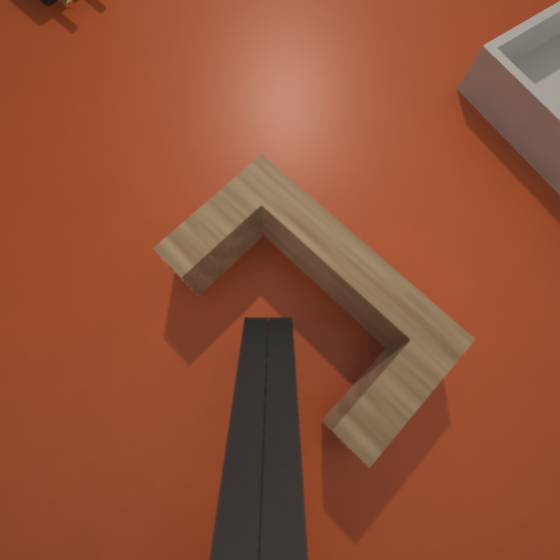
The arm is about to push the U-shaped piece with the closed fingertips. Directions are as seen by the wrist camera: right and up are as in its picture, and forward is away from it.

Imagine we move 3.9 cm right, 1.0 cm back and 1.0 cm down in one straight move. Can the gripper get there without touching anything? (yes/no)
no
